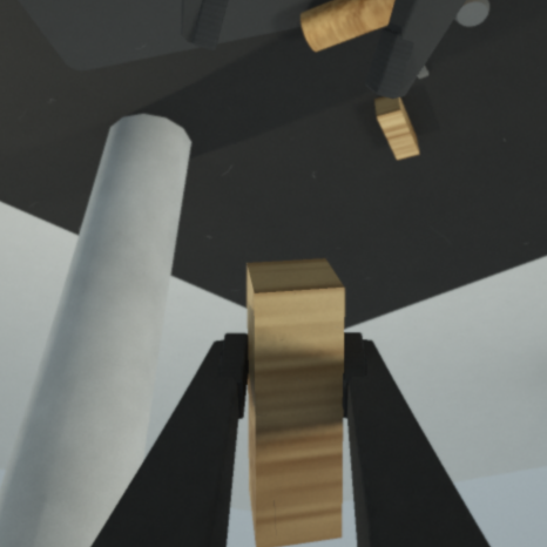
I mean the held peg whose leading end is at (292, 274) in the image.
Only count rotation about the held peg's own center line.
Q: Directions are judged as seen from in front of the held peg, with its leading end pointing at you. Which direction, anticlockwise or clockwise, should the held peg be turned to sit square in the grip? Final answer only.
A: Clockwise

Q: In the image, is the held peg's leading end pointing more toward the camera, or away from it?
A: Toward

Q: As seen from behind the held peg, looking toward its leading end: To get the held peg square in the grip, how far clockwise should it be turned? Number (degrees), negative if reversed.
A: -10
